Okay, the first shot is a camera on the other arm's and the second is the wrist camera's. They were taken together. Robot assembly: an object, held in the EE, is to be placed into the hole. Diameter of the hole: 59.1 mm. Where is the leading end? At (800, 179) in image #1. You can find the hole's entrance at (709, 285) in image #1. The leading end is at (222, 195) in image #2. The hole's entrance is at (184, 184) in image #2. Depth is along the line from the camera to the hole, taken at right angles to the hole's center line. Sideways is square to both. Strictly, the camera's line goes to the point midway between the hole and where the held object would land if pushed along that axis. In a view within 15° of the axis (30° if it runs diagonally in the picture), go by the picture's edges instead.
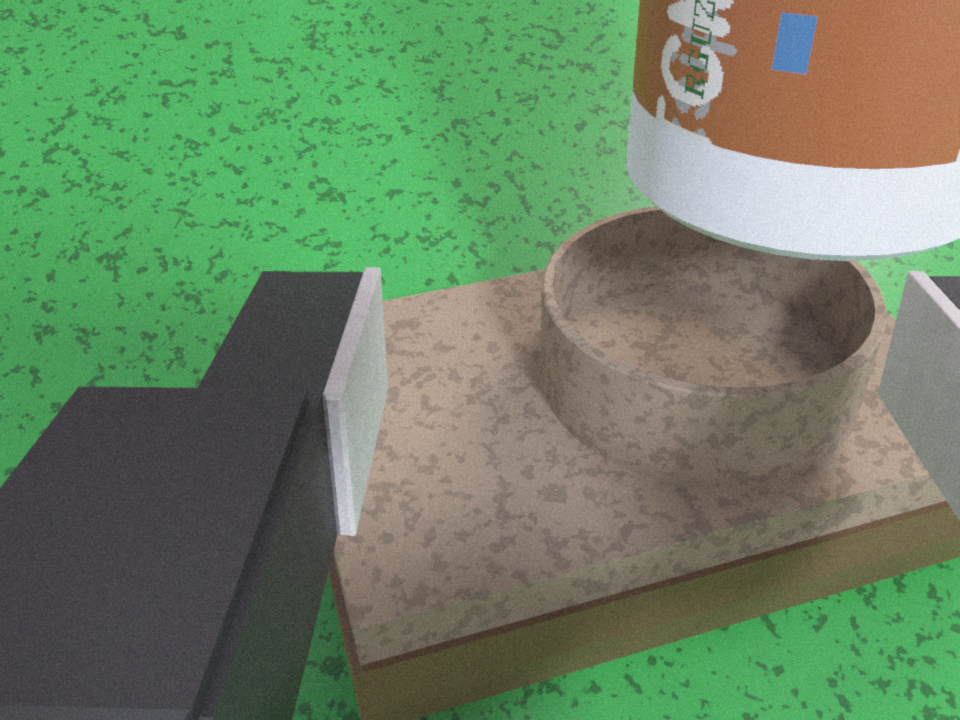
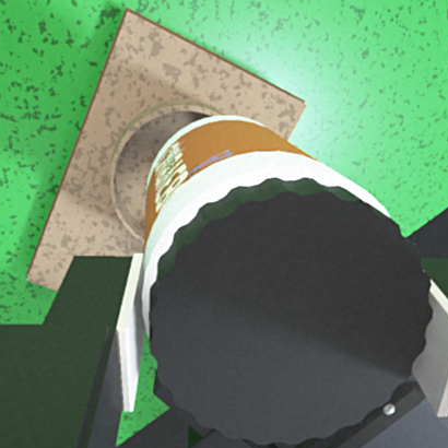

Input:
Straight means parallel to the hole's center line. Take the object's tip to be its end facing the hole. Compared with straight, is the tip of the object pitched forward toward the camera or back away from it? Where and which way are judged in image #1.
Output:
The tip is pitched forward toward the camera.

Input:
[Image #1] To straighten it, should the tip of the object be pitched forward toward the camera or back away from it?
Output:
The tip should be pitched back away from the camera.

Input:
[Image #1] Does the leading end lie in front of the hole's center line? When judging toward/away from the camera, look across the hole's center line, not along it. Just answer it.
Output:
Yes

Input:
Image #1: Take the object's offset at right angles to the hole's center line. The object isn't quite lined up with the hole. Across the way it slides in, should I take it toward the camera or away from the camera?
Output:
away

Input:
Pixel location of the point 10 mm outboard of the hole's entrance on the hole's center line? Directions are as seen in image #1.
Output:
(716, 240)

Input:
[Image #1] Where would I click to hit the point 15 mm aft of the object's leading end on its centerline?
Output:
(819, 90)

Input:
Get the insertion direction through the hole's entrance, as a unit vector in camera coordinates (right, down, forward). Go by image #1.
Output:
[0.03, 0.78, 0.63]

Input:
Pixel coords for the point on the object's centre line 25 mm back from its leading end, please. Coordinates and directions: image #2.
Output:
(231, 212)

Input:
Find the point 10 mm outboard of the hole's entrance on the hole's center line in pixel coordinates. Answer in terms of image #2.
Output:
(186, 191)

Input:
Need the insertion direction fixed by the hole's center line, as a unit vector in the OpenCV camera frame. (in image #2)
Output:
[-0.06, -0.46, 0.89]

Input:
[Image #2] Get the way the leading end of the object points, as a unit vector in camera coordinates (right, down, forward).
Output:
[-0.03, -0.42, 0.90]

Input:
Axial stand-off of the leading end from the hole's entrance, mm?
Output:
26.0 mm

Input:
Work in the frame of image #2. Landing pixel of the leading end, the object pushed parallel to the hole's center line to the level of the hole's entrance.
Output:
(213, 178)

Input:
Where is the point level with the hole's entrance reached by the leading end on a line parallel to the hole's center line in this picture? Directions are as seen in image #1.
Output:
(773, 307)

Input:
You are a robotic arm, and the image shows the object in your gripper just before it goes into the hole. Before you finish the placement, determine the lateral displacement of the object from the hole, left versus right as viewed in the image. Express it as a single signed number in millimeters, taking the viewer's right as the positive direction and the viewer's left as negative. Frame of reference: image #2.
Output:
+12.3 mm

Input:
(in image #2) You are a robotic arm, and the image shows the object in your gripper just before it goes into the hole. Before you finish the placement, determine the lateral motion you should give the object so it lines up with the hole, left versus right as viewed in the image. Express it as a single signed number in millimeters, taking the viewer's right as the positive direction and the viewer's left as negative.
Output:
-12.3 mm
